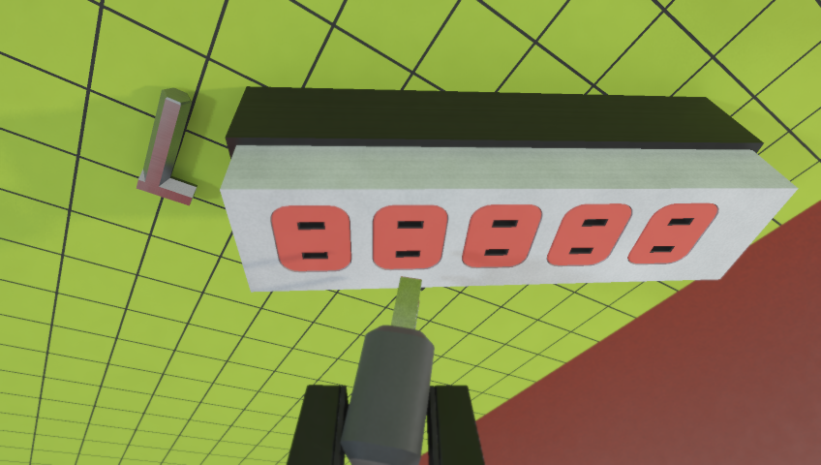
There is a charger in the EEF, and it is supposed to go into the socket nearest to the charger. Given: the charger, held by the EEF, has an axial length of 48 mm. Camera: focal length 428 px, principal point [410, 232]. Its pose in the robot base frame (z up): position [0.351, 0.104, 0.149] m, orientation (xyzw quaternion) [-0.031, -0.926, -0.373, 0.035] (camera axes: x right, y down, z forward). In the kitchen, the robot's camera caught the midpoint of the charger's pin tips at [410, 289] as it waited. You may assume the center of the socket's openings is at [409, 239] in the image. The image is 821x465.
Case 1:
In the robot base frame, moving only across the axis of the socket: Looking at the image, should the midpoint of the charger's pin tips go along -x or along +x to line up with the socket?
-x
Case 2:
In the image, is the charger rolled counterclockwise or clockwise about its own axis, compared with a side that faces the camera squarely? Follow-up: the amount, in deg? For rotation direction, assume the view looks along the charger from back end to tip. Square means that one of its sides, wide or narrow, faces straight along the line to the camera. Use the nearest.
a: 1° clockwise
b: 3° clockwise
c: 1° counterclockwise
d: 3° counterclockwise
d
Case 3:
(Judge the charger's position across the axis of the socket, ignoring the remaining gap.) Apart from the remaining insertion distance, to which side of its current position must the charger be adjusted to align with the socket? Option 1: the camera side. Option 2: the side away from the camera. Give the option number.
1
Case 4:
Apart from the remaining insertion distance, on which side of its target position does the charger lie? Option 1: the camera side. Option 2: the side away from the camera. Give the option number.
2
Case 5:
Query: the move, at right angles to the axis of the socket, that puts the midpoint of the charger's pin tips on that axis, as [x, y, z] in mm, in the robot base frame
[-1.0, -7.5, 0.0]
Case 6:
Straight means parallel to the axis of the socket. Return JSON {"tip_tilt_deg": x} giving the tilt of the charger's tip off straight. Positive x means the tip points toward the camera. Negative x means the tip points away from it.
{"tip_tilt_deg": 8}
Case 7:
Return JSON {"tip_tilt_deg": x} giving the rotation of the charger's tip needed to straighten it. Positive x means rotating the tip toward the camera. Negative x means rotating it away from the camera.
{"tip_tilt_deg": -8}
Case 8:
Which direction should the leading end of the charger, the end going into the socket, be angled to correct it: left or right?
left
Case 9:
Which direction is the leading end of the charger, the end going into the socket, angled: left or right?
right
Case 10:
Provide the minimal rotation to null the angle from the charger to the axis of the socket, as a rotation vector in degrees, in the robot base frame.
[9, -14, 0]
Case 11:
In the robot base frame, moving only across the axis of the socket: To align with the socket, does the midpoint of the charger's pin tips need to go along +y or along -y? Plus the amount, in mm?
7.5 mm -y
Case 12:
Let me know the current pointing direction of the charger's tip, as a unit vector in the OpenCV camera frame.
[0.15, -0.79, 0.60]
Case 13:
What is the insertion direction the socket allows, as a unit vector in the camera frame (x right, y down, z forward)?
[-0.09, -0.69, 0.72]
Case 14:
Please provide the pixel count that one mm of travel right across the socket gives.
3.2
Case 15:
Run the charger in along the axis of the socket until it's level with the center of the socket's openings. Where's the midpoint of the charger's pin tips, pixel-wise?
[406, 256]
